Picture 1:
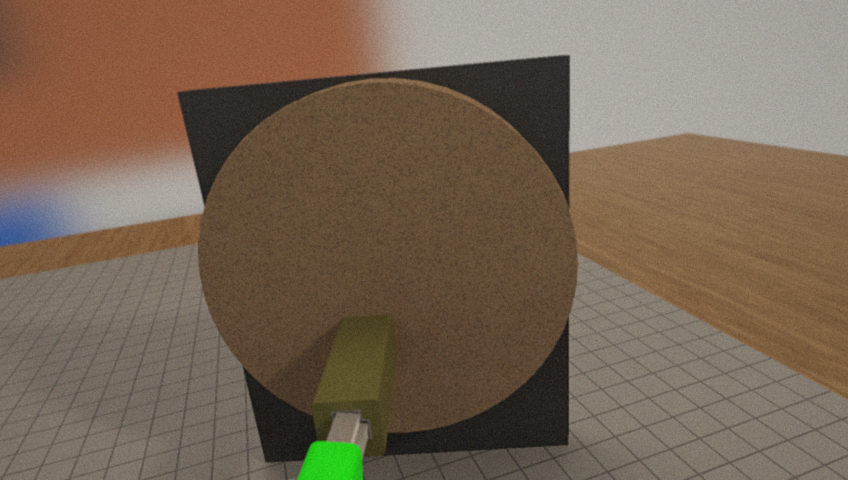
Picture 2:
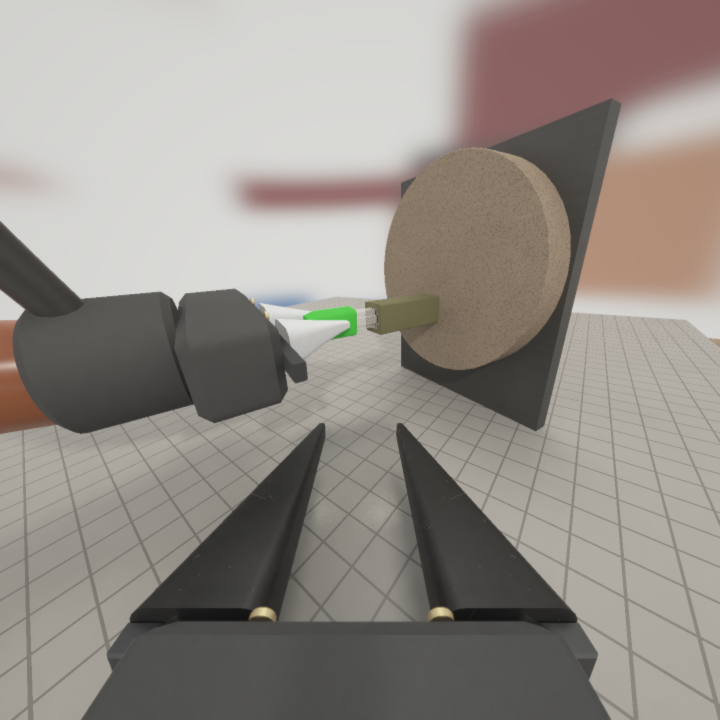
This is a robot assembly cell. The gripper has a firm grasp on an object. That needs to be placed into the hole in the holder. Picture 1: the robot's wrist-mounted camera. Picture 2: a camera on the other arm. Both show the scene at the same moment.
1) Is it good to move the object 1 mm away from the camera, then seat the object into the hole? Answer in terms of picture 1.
Not yet. Tilt the object's tail end 3° right, pivoting on its leading end. Roll it 5° counterclockwise, as seen from its tail end. Then make that move, and push it straight in.
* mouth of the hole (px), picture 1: [348, 429]
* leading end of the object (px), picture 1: [349, 428]
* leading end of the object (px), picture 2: [372, 317]
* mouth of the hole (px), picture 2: [373, 318]
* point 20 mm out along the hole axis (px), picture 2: [346, 322]
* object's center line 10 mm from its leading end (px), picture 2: [359, 319]
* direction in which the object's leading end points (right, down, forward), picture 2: [0.88, -0.21, 0.42]
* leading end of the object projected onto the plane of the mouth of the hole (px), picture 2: [373, 317]
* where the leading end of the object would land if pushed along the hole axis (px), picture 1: [349, 428]
